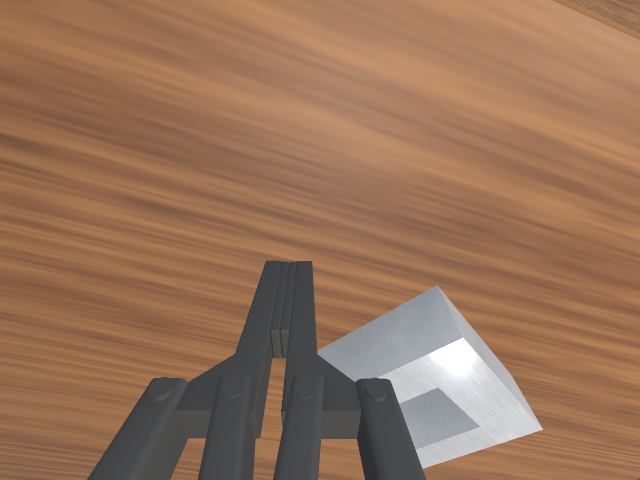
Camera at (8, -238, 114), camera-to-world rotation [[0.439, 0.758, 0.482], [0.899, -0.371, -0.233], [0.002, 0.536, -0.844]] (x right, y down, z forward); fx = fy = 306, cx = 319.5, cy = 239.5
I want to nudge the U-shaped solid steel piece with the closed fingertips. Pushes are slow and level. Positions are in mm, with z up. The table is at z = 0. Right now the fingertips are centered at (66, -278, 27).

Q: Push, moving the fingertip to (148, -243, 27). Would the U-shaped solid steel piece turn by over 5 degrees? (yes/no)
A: yes

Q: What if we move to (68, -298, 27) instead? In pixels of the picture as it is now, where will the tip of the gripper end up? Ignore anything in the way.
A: (246, 296)

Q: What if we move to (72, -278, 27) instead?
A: (297, 285)

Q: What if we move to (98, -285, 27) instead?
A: (314, 333)

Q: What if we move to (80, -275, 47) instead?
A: (315, 339)

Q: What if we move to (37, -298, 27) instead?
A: (196, 233)

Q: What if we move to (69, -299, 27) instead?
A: (246, 296)
